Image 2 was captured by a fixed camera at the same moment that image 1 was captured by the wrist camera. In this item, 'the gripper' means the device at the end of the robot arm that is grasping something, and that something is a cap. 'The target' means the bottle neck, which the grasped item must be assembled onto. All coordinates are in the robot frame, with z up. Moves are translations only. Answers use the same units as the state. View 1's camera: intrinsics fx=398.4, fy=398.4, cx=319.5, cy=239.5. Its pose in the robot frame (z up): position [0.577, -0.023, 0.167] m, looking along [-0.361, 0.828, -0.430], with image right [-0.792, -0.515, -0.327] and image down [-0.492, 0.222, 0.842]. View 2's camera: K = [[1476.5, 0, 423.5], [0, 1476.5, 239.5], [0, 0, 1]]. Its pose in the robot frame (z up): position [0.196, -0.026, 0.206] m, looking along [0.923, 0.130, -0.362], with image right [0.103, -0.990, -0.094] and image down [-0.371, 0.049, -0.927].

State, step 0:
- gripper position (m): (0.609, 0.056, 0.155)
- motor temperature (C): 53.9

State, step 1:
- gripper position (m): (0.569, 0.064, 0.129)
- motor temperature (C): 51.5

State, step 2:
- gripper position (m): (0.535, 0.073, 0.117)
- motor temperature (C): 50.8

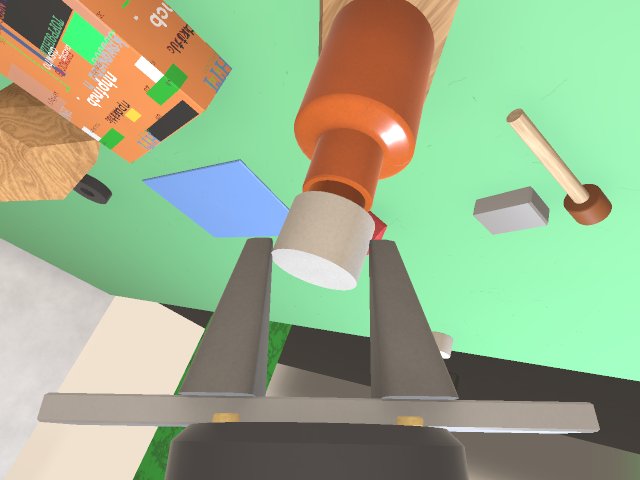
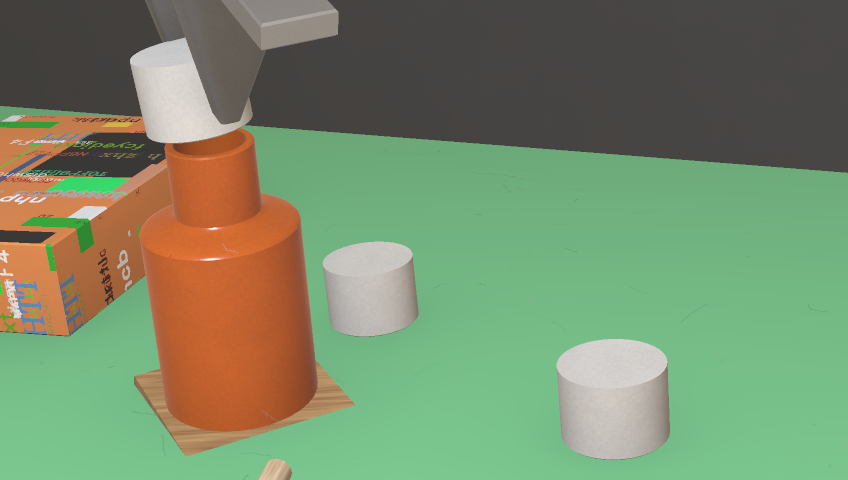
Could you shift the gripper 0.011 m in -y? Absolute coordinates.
(0.535, 0.062, 0.117)
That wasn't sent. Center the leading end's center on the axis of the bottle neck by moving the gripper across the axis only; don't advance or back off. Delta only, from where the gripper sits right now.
(0.001, -0.001, 0.000)
